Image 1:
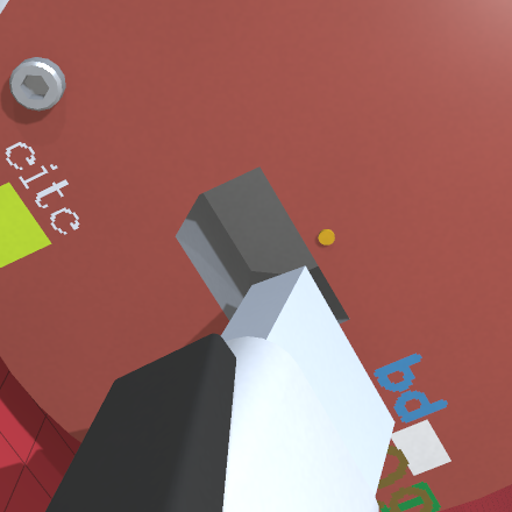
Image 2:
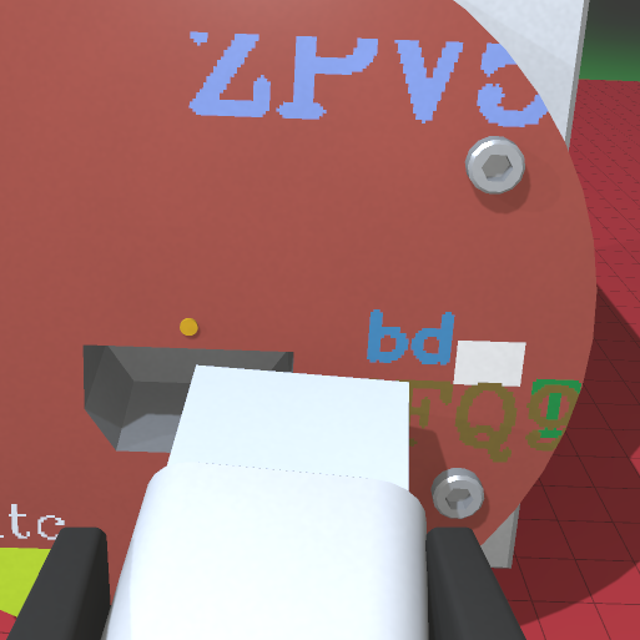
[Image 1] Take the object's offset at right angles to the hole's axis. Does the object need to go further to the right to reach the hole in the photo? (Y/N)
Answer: N
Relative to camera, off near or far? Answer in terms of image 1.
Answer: Far
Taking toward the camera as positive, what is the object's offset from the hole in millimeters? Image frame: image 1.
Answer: -11 mm
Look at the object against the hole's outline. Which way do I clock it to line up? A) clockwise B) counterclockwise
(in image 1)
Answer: A
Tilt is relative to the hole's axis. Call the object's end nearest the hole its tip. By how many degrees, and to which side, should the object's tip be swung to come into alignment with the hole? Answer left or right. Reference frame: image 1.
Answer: 14 degrees, left
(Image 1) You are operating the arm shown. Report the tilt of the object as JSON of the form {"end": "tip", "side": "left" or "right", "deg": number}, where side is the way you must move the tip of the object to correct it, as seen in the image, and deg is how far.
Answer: {"end": "tip", "side": "left", "deg": 14}
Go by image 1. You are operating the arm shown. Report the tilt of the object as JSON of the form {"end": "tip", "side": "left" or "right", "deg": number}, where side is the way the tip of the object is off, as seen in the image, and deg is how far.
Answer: {"end": "tip", "side": "right", "deg": 14}
